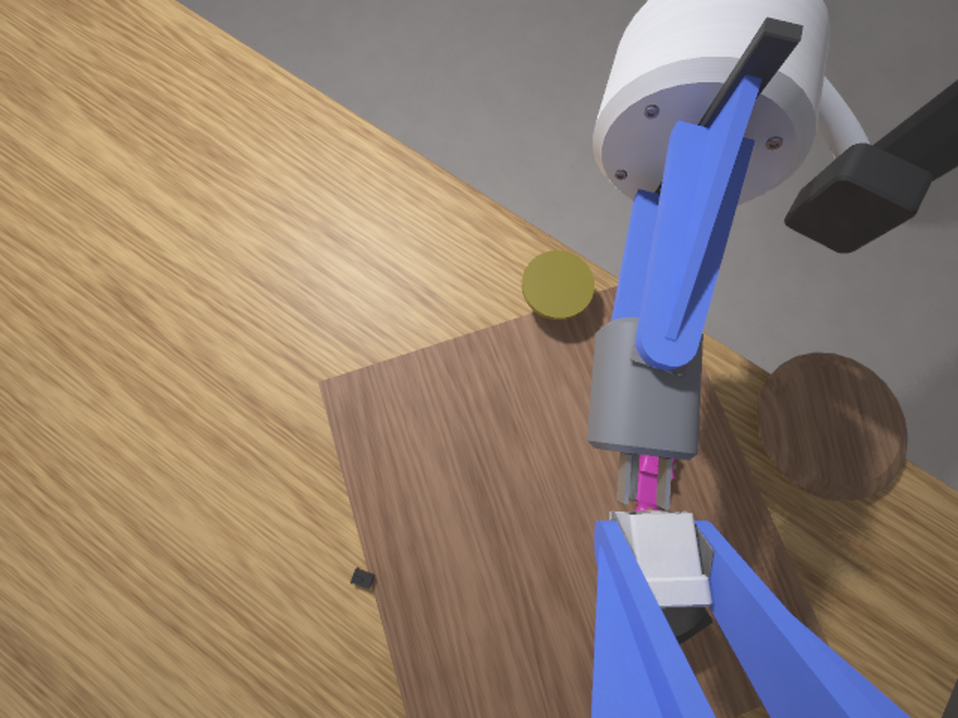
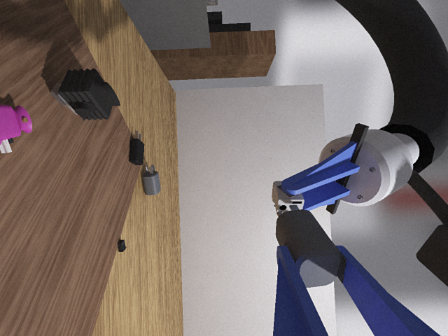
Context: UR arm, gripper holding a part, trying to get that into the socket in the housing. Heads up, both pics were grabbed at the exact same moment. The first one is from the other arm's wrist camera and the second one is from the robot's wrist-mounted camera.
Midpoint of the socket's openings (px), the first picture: [648, 512]
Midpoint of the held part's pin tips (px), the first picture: [635, 502]
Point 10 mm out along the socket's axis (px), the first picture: [644, 479]
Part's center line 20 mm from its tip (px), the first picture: [640, 440]
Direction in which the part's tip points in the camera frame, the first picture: [-0.12, 0.98, -0.15]
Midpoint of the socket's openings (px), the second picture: [290, 207]
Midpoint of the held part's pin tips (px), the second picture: [286, 212]
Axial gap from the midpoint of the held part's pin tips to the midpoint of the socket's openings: 3 mm
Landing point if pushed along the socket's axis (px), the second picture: [285, 209]
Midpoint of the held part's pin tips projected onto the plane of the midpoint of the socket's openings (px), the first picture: [637, 512]
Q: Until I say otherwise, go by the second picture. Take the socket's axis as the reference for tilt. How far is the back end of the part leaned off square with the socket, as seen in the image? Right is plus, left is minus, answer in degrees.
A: 10°
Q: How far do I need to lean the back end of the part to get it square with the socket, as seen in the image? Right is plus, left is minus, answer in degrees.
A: -10°
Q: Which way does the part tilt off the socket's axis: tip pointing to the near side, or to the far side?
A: Far side
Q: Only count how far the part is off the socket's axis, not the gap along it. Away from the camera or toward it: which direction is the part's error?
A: Away from the camera.
